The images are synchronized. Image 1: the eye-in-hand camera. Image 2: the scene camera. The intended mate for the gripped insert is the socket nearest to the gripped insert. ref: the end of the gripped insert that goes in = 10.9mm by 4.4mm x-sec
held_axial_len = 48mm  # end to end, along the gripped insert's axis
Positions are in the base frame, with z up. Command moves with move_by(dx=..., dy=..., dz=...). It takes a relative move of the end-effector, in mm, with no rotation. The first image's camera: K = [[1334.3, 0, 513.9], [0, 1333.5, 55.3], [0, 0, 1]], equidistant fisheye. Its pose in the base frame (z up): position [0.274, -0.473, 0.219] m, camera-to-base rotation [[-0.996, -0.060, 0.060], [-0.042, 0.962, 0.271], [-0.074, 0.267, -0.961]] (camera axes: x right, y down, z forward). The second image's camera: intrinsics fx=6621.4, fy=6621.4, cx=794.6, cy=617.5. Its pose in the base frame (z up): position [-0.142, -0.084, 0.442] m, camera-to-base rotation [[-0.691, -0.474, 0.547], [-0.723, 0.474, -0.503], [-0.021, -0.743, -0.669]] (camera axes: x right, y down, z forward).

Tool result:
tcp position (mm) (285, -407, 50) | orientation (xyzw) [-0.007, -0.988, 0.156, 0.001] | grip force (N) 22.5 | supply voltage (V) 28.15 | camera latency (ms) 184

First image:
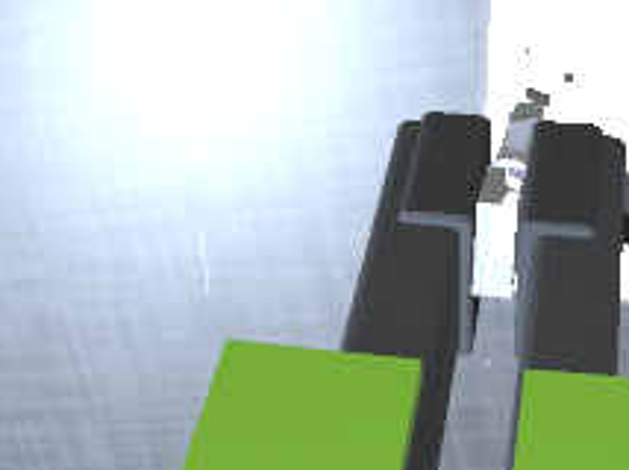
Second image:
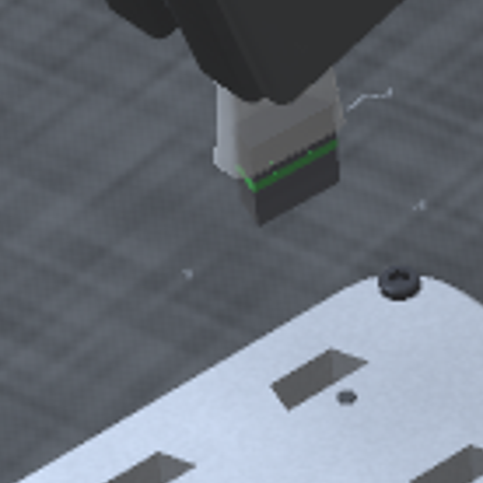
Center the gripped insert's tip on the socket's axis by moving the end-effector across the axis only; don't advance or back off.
move_by(dx=0, dy=-2, dz=0)
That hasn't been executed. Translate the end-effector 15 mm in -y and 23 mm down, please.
move_by(dx=0, dy=-15, dz=-23)
